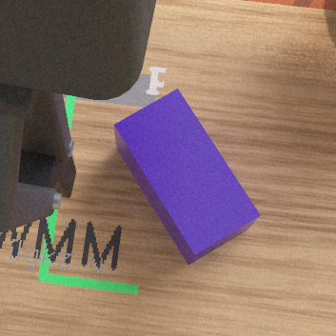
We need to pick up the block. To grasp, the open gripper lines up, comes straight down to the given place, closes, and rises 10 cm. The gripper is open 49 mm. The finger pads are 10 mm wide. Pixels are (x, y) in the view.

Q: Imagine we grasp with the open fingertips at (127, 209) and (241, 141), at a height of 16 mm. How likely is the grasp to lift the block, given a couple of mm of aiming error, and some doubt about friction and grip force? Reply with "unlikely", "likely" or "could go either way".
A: likely
